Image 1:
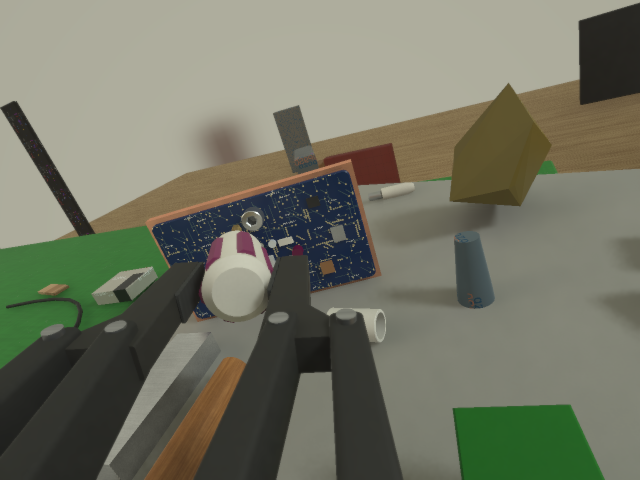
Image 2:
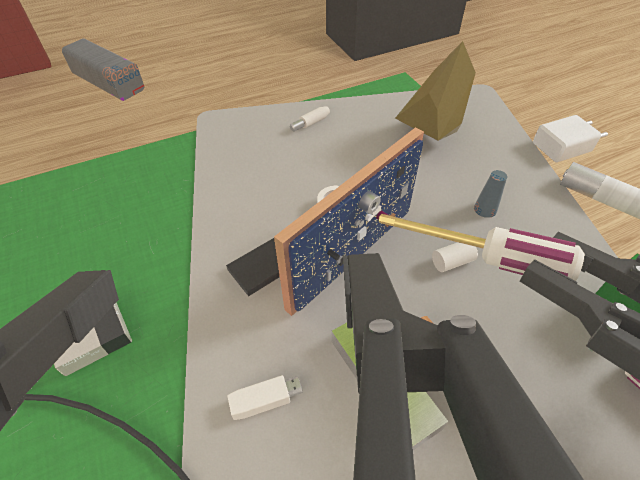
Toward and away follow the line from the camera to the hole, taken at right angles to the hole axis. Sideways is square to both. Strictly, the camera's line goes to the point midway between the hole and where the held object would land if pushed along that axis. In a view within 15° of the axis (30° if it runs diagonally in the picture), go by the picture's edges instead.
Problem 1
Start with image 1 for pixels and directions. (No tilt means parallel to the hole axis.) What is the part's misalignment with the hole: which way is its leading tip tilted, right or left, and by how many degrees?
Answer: Left, 5 degrees
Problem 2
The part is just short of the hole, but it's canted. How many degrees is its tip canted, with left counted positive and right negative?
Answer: +5°
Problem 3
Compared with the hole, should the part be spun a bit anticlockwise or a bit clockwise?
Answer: anticlockwise
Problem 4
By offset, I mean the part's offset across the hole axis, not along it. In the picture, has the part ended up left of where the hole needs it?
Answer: Yes
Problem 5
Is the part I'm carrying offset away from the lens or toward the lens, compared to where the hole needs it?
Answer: It's offset away from the lens.
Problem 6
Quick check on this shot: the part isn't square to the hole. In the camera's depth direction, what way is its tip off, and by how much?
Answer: Away from the camera, 18°
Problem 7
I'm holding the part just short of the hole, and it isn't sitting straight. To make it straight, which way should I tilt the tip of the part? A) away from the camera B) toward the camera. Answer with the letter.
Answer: B
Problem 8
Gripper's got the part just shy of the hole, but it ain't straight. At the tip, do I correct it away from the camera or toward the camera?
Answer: Toward
